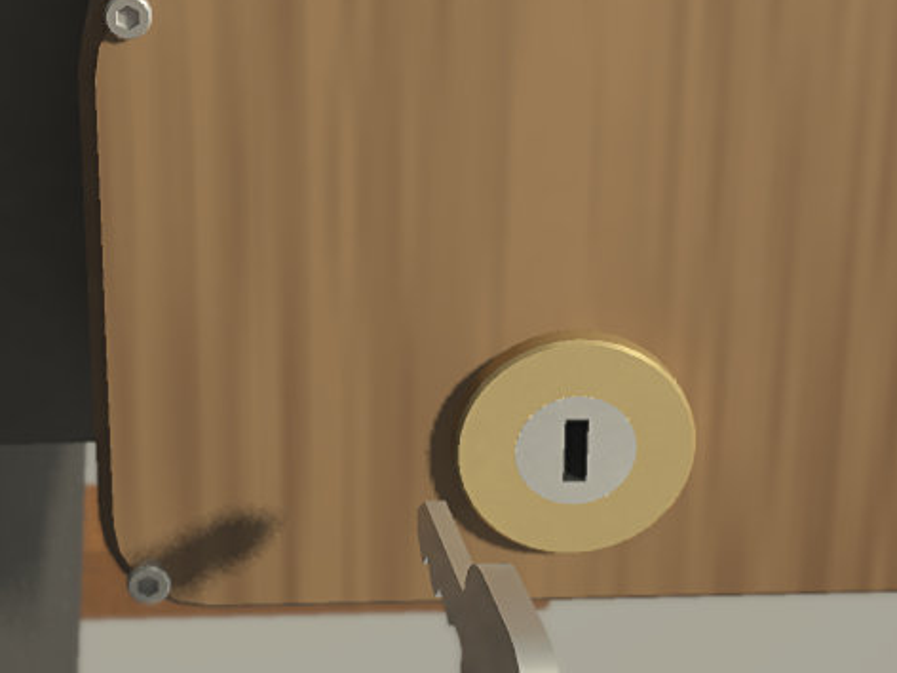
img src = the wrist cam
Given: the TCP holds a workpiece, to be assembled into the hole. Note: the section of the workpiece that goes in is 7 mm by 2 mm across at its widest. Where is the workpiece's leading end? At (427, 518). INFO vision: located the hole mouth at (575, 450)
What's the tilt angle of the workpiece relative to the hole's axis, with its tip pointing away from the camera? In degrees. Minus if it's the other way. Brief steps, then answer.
If it were straight, the workpiece would be seen about 35° from end-on
It's seen about 32° from end-on
Its tail end leans 35 - 32 = 3° towards the camera, so its tip points away from the camera
Final answer: +3
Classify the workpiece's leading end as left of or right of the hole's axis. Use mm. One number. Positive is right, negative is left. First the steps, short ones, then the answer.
Tip at (427, 518), hole at (575, 450)
Gap along the axis ≈ 10.6 mm
Pushed straight in, it lands at (413, 459)
Its miss has a component of 157.4 px left
Scale that way ≈ 9.33 px/mm
Offset = 157.4 / 9.33 = 16.9 mm
Final answer: -16.9
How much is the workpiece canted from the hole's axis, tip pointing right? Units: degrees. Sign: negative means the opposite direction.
-5
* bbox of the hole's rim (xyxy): [562, 418, 589, 482]
